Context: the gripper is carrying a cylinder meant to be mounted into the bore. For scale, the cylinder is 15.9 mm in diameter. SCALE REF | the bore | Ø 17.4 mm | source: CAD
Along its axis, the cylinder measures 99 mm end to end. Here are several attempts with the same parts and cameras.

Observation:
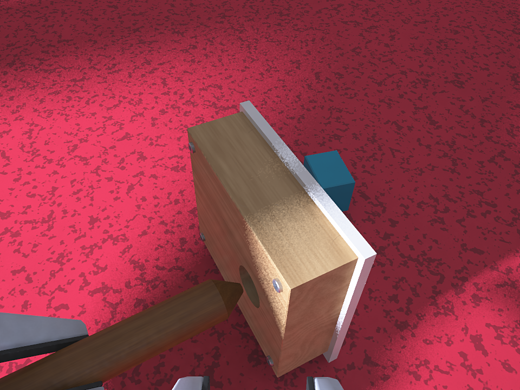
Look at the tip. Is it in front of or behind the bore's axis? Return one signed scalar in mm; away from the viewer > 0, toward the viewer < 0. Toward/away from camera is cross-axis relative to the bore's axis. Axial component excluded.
-3

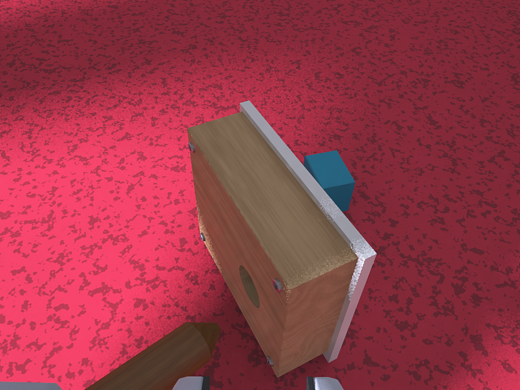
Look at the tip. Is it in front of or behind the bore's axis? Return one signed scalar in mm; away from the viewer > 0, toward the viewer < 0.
-1
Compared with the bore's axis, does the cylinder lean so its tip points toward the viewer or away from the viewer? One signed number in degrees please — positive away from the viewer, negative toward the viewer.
15

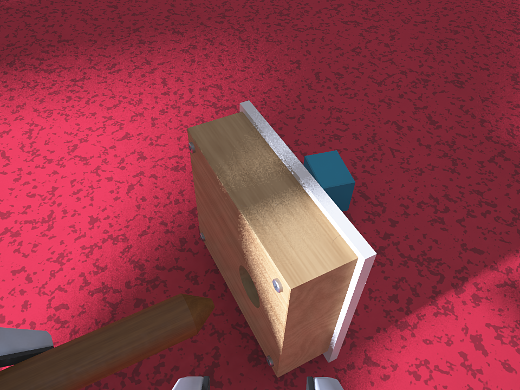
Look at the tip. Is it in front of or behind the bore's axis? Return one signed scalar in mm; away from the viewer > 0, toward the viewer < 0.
0
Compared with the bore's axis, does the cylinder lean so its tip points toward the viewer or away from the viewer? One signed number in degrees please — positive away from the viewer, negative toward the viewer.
0

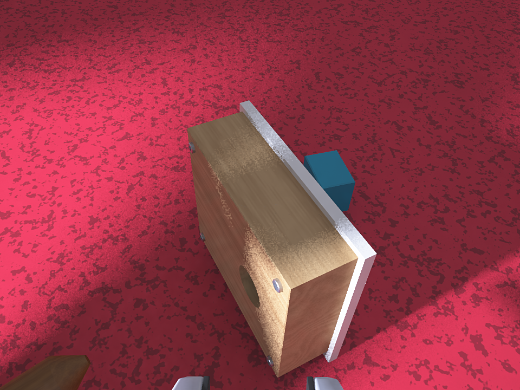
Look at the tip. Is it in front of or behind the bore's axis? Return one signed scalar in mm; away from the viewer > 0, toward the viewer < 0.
2
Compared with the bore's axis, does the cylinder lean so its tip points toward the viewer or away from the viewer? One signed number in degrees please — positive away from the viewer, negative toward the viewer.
-5
